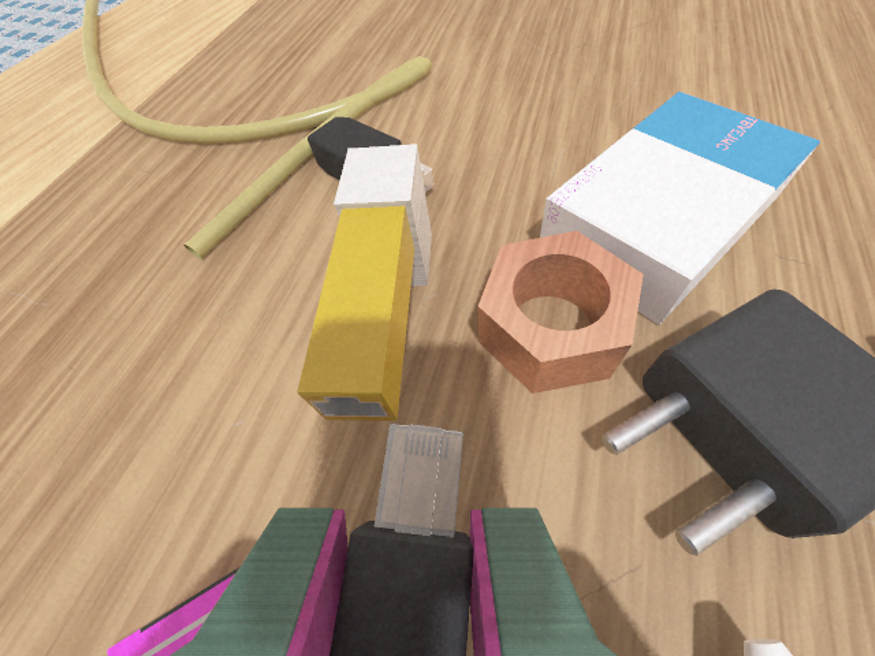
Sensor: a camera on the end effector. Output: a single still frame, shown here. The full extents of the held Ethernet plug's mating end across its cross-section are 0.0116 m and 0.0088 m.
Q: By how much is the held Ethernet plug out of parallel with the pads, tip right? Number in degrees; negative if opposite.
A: 7
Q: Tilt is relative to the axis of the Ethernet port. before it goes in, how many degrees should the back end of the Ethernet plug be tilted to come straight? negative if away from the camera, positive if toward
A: +11°
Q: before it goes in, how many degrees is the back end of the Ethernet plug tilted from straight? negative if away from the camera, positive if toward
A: -11°
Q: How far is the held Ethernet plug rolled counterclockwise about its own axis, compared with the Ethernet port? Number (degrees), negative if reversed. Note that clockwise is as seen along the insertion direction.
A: -6
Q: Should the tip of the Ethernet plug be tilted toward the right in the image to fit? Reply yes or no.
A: no
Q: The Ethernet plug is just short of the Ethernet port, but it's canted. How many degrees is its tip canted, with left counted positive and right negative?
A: -2°
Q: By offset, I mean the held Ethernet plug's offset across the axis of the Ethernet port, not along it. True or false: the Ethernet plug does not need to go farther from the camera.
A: False
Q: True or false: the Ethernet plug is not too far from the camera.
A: True
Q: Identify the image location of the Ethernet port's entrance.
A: [350, 409]
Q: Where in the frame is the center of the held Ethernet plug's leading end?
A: [427, 429]
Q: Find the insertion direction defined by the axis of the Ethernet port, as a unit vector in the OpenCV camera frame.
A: [0.05, -0.86, 0.51]
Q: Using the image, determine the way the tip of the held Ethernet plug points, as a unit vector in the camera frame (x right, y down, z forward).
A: [0.12, -0.93, 0.35]
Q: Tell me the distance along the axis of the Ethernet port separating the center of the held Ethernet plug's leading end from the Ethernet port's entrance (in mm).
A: 4.6
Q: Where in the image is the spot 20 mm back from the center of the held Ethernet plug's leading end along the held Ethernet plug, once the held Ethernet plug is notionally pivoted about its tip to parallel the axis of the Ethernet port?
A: [418, 572]
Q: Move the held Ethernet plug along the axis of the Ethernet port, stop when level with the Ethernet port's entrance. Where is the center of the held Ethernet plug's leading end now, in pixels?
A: [429, 403]
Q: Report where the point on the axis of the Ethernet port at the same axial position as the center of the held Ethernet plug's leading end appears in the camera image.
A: [346, 434]
